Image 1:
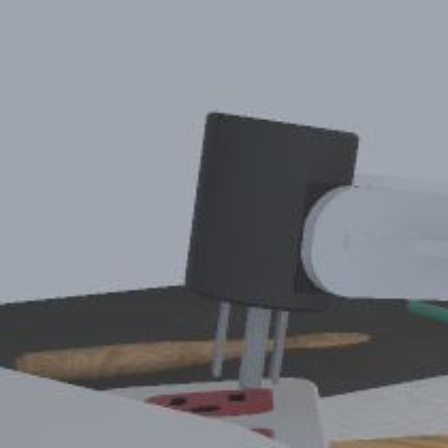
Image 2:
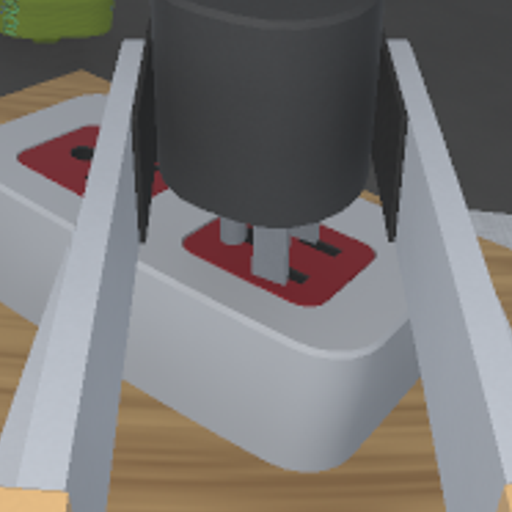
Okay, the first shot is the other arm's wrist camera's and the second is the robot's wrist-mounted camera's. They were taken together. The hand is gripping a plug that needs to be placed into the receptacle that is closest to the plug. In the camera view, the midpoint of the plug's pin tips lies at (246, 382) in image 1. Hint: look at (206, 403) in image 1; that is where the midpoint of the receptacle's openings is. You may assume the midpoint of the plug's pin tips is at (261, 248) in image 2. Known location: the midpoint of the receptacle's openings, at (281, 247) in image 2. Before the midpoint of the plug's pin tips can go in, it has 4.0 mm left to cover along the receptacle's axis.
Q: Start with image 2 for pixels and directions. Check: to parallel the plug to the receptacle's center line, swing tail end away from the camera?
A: yes

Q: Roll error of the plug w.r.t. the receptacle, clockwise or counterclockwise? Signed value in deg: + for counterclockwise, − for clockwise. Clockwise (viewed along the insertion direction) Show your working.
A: Across its tip, its midline runs from (221, 234) to (301, 263)
Matched to the receptacle, that would run from (224, 232) to (299, 265)
So it's rolled about 6° counterclockwise
So: +6

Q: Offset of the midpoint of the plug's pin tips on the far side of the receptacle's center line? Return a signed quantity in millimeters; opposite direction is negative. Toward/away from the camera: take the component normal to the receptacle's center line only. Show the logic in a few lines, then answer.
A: Image 2: tip at (261, 248), receptacle at (281, 247)
Image 1: tip at (246, 382), receptacle at (206, 403)
Let g be the gap along the axis, d the offset away from image 2's camera, and s the offset to the right in image 2
s ≈ -3.7 mm
In image 2 it looks -0.9 mm out along the axis: 0.85 g + 0.52 d + 0.01 s = -0.9
In image 1 it looks 8.9 mm across the axis (right is positive): -0.92 d - 0.4 s = 8.9
Solving: g = 3.9 mm, d = -8.1 mm
So: -8.1

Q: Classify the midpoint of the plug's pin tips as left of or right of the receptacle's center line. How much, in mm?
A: left, 3.7 mm

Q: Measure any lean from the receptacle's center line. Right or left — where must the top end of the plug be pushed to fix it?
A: It must be pushed to the right.
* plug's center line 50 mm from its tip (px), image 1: (279, 150)
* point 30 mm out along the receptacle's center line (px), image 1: (196, 264)
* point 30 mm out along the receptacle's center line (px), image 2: (307, 107)
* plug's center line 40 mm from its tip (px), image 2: (265, 60)
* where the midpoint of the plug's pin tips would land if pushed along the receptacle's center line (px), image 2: (257, 266)
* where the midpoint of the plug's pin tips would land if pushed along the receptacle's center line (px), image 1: (247, 400)
